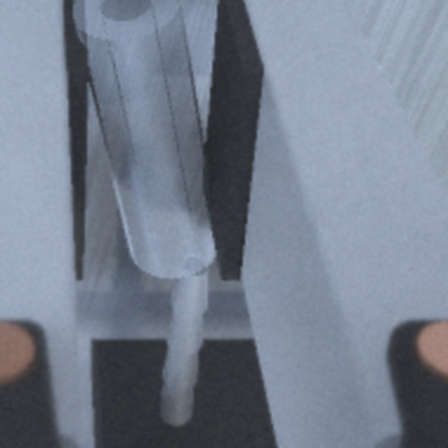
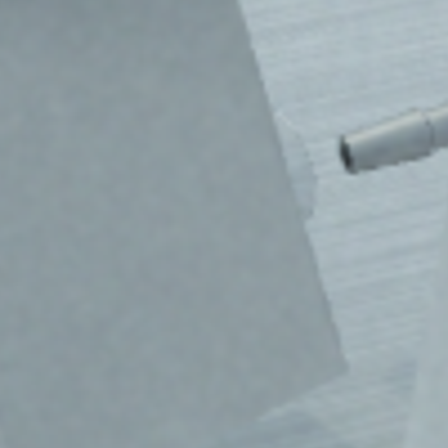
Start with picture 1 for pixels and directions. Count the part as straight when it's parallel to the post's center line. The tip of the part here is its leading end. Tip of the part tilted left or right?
Right
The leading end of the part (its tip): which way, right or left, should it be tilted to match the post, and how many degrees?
Left, 11°
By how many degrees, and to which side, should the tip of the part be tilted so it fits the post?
11° to the left
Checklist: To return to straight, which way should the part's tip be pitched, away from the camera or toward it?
The tip should be pitched 4° toward the camera.
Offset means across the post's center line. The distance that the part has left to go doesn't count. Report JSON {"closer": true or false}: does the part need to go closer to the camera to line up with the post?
{"closer": false}
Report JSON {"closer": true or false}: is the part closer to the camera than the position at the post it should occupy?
{"closer": true}
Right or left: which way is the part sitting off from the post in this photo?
left
